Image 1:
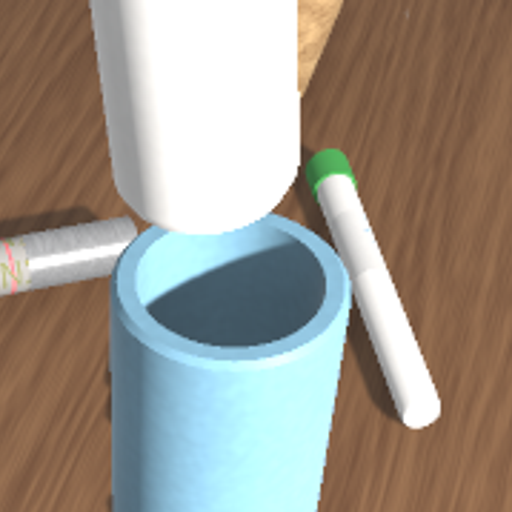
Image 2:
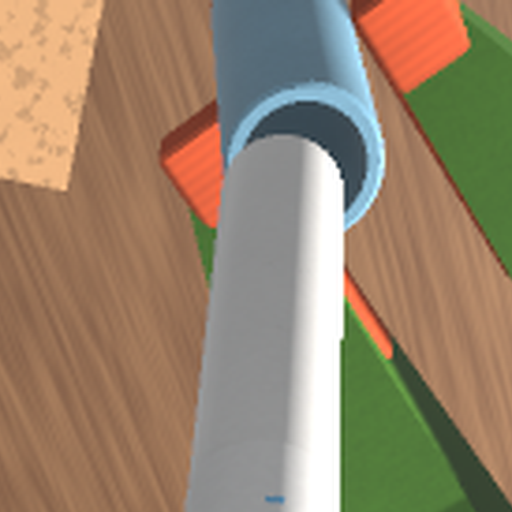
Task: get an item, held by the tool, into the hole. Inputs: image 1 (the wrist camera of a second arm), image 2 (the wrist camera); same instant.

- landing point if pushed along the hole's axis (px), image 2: (278, 164)
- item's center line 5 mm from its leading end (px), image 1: (200, 101)
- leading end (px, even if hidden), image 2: (282, 189)
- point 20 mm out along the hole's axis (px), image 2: (318, 254)
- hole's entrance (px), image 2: (303, 166)

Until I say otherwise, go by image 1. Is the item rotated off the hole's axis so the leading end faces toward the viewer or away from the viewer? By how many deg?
2° away
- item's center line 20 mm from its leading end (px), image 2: (275, 300)

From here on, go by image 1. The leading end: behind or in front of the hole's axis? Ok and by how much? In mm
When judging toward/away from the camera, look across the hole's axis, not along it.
1.4 mm behind
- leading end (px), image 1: (206, 178)
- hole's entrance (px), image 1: (230, 280)

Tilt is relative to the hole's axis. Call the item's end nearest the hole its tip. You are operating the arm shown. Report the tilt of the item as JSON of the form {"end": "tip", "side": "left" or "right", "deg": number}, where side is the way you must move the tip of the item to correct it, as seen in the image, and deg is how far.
{"end": "tip", "side": "left", "deg": 6}

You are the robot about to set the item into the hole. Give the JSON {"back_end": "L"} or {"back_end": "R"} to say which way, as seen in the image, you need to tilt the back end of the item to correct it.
{"back_end": "R"}
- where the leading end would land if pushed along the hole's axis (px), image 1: (201, 264)

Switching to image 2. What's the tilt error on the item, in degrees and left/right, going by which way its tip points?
5° right
